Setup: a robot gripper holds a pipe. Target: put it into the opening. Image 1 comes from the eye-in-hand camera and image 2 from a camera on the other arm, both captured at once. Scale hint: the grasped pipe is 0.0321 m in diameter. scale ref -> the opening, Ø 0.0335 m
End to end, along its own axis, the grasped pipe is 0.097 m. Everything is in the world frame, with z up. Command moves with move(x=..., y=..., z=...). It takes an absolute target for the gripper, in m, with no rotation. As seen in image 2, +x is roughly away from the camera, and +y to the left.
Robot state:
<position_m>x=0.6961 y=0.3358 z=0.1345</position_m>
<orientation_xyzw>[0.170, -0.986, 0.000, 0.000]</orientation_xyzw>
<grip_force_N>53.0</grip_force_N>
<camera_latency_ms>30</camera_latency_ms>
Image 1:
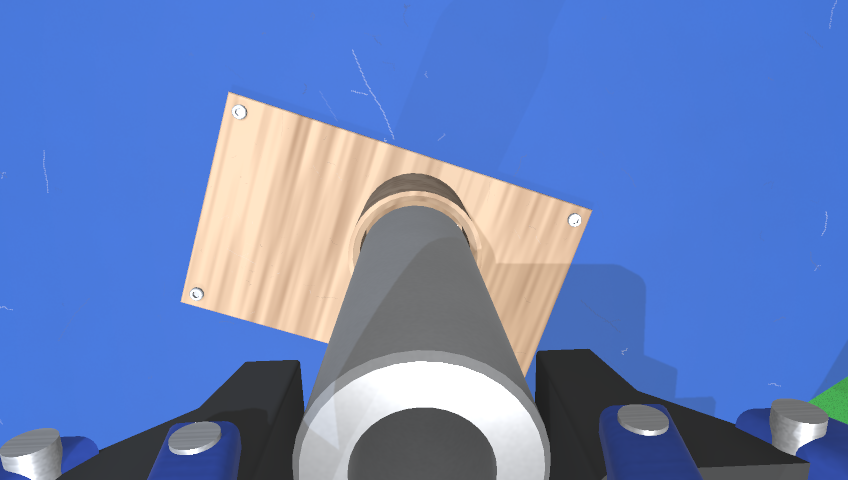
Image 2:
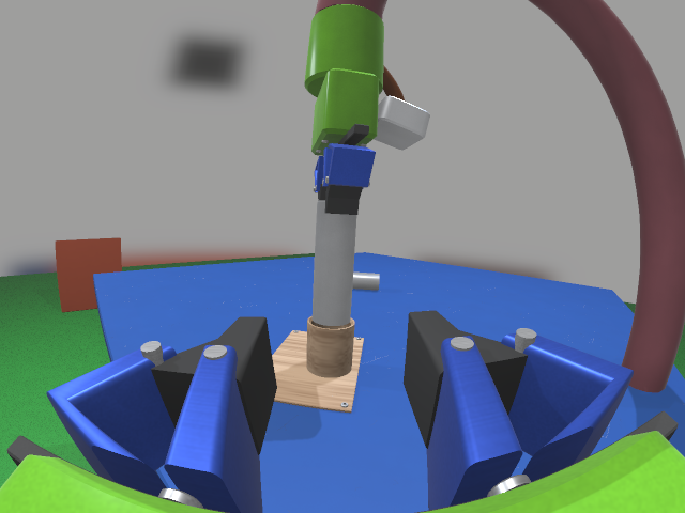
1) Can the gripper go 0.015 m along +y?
move(x=0.6961, y=0.3508, z=0.1345)
